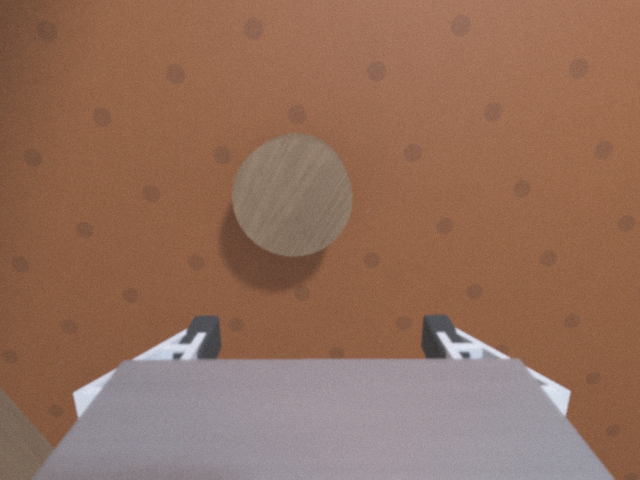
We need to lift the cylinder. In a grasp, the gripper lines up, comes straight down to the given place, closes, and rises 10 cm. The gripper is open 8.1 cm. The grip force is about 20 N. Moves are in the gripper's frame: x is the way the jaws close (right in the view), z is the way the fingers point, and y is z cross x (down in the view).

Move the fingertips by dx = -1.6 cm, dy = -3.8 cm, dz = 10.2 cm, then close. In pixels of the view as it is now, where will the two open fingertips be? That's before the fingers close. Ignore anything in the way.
(227, 191) and (360, 190)

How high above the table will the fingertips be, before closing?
2.7 cm

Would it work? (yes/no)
yes
